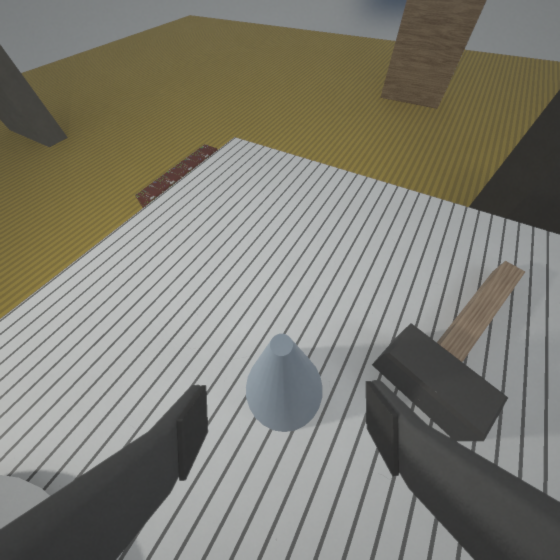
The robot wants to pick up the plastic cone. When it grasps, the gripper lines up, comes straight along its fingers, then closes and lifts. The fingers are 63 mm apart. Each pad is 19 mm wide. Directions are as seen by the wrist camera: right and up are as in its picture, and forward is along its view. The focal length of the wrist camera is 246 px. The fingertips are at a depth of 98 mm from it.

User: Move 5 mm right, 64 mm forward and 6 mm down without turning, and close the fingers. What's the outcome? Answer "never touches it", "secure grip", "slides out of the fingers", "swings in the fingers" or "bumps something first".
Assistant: secure grip
